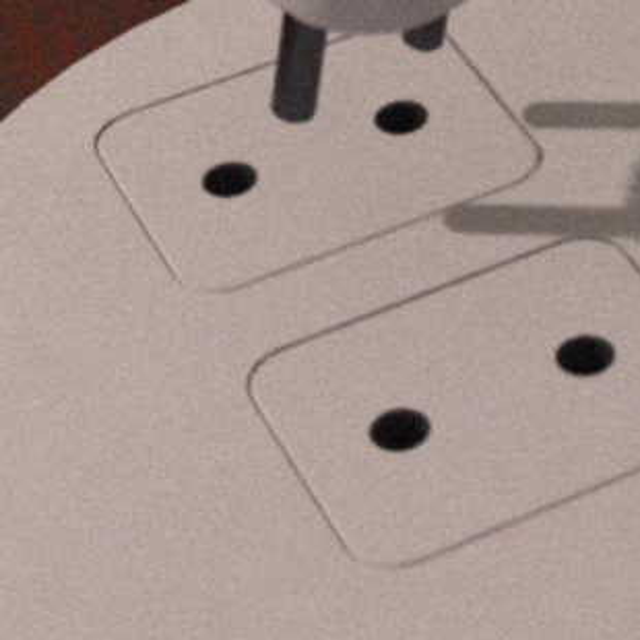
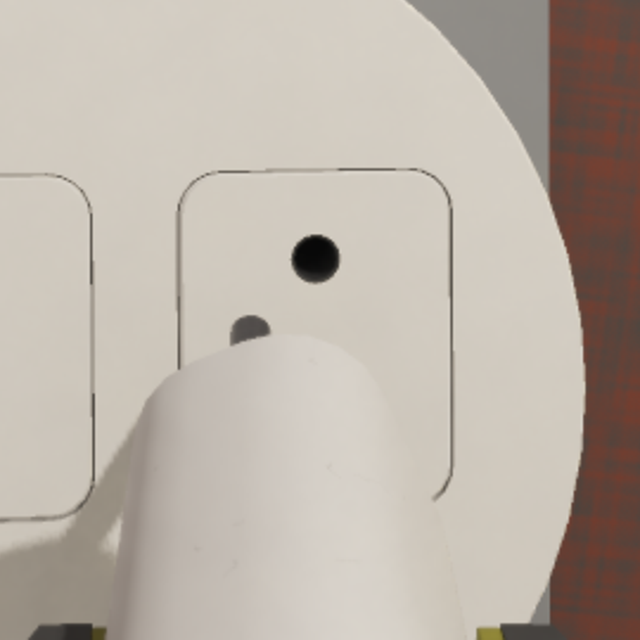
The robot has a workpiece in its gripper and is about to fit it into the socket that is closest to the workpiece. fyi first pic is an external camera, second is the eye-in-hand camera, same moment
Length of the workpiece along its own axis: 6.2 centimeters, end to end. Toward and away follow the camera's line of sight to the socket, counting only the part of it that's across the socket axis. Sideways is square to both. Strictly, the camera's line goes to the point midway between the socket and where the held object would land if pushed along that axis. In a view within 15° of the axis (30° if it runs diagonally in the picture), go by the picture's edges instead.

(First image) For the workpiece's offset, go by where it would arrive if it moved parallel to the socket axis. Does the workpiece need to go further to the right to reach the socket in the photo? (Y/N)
N
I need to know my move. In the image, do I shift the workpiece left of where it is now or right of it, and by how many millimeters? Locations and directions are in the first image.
Left of it, 5.3 mm
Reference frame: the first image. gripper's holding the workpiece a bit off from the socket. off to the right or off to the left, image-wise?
to the right
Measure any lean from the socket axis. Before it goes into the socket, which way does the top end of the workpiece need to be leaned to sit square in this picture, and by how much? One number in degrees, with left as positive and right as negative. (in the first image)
15°
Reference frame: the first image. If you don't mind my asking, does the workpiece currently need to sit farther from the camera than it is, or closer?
farther
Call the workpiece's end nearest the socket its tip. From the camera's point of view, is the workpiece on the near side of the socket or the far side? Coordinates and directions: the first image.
The near side.
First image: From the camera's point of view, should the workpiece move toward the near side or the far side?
Toward the far side.
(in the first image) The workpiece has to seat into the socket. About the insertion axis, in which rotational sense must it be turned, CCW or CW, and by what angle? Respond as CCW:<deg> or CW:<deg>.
CW:24
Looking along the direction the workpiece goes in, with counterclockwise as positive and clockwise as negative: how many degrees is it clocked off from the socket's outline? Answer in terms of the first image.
24°
